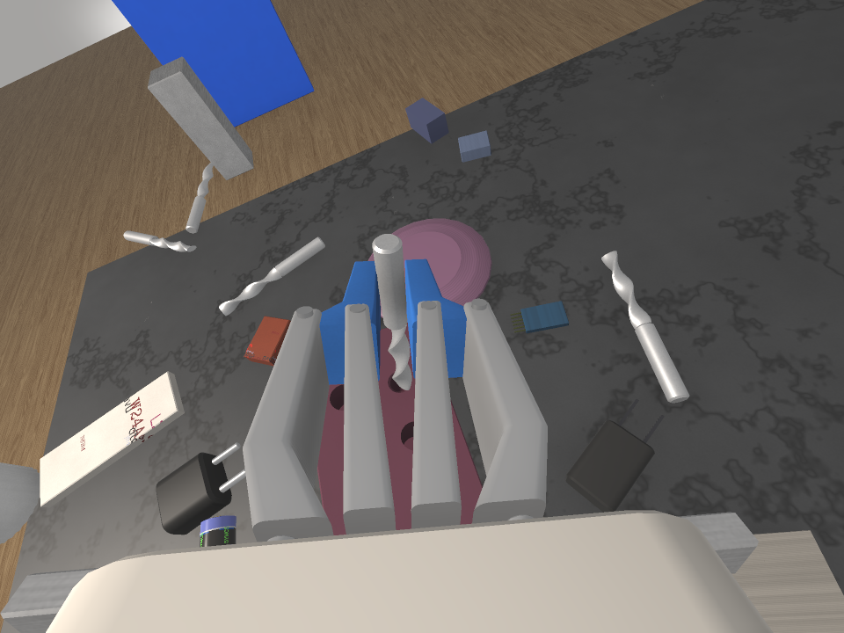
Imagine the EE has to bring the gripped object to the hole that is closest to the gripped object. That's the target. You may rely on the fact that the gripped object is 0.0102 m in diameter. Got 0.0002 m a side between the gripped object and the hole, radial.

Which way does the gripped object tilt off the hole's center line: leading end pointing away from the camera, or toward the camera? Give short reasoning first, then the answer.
If it were straight, the gripped object would be seen about 25° from end-on
It's seen about 29° from end-on
Its back end leans 29 - 25 = 4° away from the camera, so its leading end points toward the camera
Final answer: toward

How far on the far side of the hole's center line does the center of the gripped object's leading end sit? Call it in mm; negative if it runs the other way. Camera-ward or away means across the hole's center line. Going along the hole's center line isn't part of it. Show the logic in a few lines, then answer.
Leading end at (402, 383), hole at (399, 381)
Gap along the axis ≈ 3.0 mm
Pushed straight in, it lands at (403, 386)
Its miss has a component of 4.7 px toward the camera
Scale that way ≈ 1.69 px/mm
Offset = 4.7 / 1.69 = 2.8 mm
Final answer: -2.8

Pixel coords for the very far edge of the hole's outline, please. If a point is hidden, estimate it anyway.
(398, 373)

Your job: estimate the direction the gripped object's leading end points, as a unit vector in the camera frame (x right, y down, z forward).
[0.02, 0.62, 0.78]

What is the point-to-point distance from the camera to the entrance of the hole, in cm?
21.5 cm

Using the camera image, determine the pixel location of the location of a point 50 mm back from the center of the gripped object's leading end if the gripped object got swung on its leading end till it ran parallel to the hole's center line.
(398, 333)
